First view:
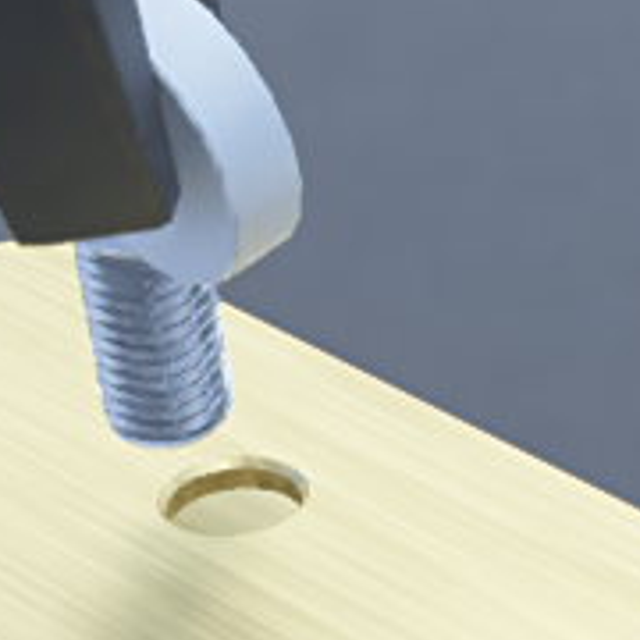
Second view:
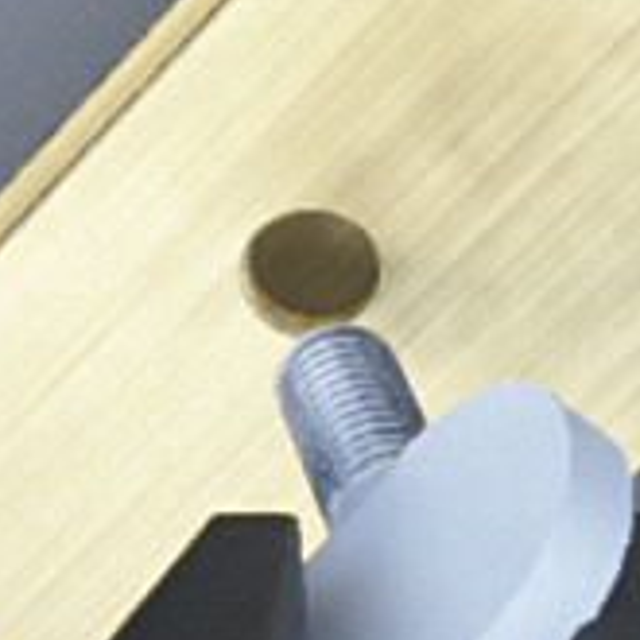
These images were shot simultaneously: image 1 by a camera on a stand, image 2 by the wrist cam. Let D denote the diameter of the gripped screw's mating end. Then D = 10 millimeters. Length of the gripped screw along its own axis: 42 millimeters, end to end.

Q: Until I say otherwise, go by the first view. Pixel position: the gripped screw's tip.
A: x=168, y=406

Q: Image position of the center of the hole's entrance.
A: x=233, y=495

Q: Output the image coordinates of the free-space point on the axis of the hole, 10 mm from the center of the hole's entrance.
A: x=220, y=382

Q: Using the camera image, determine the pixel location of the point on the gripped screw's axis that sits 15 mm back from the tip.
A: x=144, y=263

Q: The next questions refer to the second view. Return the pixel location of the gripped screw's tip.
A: x=336, y=378

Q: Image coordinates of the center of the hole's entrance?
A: x=312, y=276

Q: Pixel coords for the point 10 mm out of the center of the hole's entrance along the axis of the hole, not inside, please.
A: x=304, y=340

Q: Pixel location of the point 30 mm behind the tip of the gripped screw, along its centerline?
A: x=428, y=594

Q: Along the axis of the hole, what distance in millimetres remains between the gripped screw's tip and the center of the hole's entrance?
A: 9.3 mm

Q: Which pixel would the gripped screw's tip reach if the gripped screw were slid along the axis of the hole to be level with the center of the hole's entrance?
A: x=343, y=317

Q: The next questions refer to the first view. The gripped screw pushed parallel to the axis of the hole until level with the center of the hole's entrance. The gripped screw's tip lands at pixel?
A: x=181, y=511

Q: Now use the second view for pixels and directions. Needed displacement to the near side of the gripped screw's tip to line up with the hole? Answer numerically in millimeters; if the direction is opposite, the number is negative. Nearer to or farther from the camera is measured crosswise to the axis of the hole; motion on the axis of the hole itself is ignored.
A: +3.3

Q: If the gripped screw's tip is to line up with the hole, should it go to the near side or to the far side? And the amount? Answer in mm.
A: near side, 3.3 mm

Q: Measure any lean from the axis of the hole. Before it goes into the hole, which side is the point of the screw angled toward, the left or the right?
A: It's angled toward the left.

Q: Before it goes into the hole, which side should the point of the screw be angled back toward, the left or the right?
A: It should be angled back toward the right.

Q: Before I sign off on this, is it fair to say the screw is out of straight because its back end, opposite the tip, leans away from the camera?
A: No

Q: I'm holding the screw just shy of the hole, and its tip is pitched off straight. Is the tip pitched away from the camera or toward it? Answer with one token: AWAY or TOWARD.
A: AWAY
